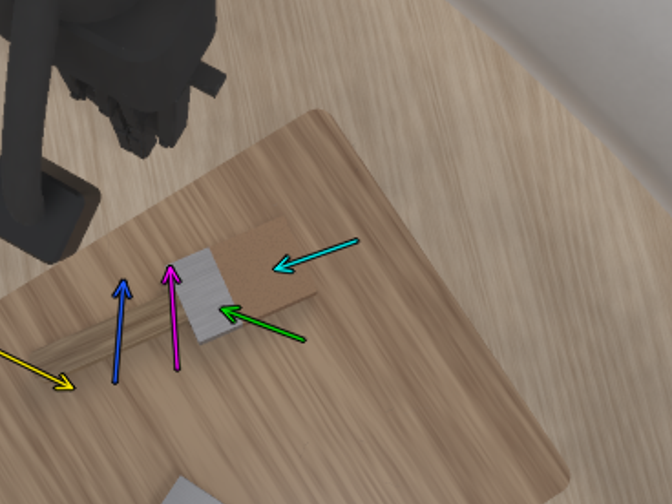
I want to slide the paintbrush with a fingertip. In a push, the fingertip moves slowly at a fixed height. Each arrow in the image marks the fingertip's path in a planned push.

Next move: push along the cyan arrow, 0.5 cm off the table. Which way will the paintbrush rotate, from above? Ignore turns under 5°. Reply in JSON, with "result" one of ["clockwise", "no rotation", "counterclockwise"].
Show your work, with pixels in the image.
The push goes from (356, 240) to (275, 269).
In the image, it goes mostly left.
The center of mass is at (192, 302).
The push's line passes through the center of mass.
Pushing left, through the center of mass, slides it with almost no turn.
Answer: {"result": "no rotation"}
